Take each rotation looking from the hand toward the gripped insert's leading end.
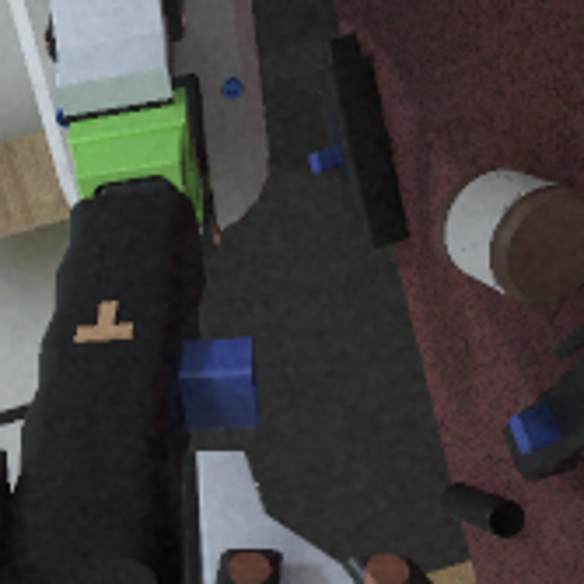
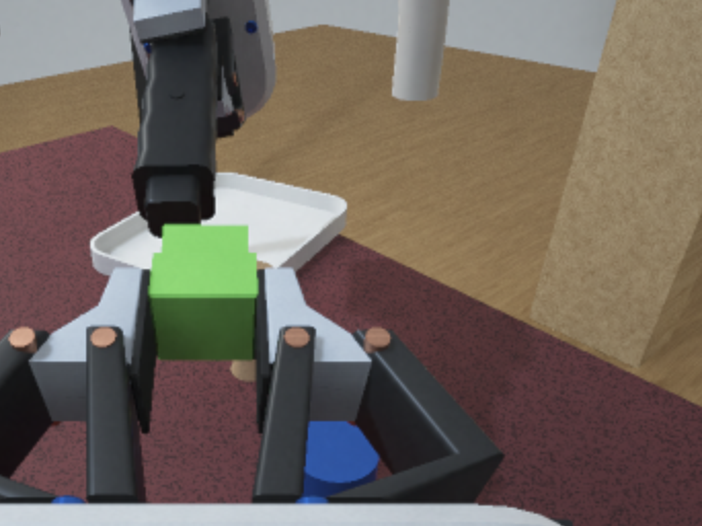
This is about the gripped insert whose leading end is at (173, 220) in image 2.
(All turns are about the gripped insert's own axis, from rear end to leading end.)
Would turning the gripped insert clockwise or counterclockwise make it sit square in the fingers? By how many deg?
clockwise, 10°
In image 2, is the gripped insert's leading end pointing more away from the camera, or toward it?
toward
